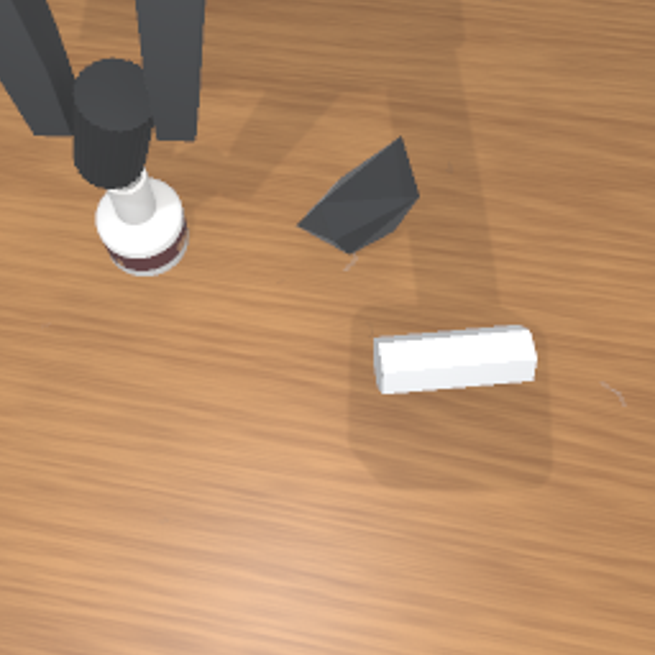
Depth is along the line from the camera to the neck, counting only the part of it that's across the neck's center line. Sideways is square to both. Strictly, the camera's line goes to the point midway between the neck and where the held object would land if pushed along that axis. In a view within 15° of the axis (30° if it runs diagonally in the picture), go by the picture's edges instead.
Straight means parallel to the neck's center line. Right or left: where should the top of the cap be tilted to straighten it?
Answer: left
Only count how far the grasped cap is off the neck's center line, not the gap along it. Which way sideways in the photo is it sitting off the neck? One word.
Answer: left
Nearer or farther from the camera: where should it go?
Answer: farther
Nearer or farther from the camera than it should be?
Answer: nearer
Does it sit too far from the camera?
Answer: No.
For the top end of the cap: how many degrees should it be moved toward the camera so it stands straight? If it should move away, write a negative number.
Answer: -11°
